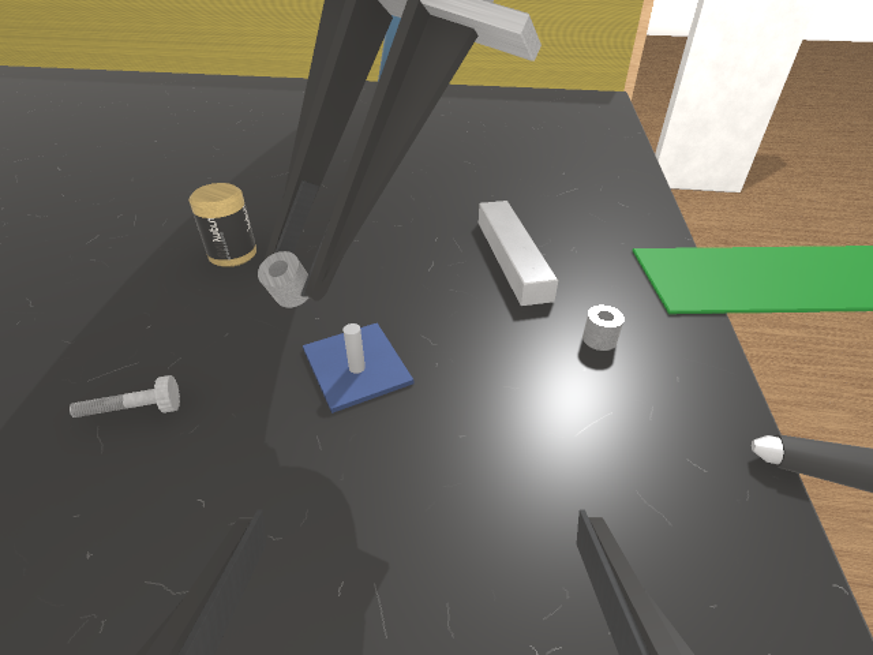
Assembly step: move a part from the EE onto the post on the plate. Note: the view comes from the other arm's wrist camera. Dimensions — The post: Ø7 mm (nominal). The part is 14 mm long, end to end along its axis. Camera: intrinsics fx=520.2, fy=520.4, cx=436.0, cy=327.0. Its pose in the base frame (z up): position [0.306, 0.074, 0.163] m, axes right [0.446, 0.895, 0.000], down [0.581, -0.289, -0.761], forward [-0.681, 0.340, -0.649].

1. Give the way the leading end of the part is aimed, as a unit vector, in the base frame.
[-0.20, 0.31, -0.93]
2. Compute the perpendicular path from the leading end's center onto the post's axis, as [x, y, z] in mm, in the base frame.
[10.3, 17.6, 0.0]
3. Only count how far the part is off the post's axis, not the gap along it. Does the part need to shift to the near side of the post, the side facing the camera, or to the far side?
near
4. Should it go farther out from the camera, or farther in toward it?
Farther in toward the camera, 6.8 mm.
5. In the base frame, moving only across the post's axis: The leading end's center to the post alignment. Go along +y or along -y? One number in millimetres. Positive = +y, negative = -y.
17.6
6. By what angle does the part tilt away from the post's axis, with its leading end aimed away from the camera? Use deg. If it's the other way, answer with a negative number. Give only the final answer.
15.2
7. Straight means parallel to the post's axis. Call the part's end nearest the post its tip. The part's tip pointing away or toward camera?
away
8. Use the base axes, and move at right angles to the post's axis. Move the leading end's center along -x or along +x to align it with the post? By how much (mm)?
10.3 mm +x
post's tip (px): (351,329)
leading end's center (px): (294,290)
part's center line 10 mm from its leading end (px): (283,275)
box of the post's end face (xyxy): [343, 323, 360, 334]
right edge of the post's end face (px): (360,327)
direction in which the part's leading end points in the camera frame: [0.19, 0.50, 0.84]
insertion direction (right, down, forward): [0.00, 0.76, 0.65]
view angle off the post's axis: 50.0°
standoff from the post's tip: 18.2 mm
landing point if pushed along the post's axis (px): (302,326)
